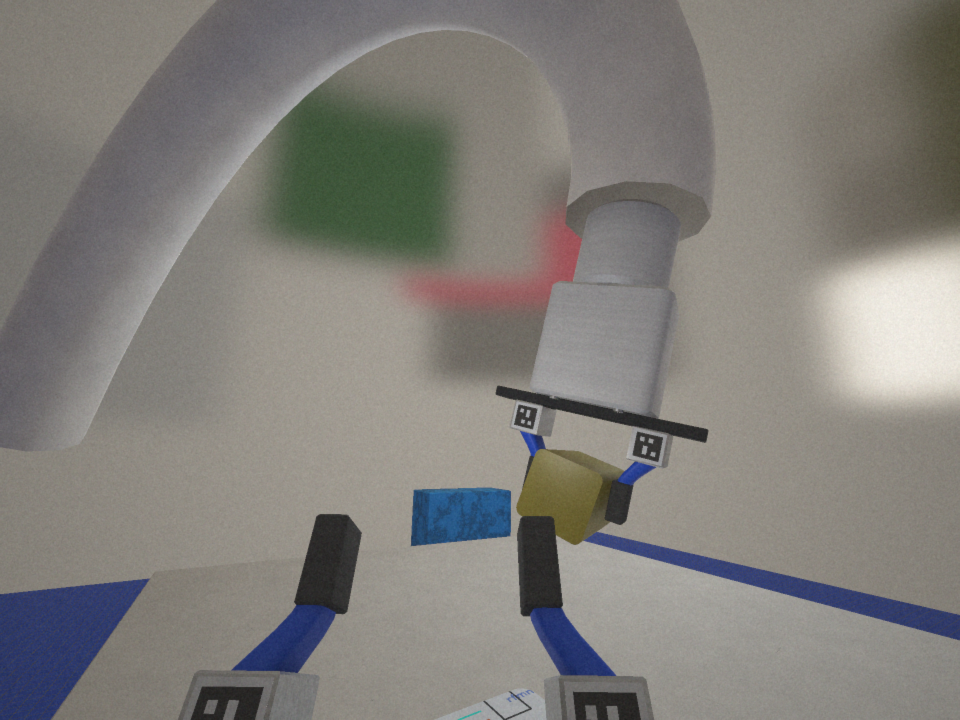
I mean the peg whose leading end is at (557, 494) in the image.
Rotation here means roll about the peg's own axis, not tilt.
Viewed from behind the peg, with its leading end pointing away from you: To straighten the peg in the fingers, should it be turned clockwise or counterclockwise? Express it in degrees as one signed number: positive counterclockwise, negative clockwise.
-8
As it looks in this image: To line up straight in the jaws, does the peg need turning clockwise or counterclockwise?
Counterclockwise
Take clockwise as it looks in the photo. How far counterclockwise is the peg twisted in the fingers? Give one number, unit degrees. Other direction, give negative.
-8
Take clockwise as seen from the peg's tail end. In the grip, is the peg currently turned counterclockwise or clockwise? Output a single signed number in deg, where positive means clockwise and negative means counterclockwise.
-8
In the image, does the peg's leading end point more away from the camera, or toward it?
Toward
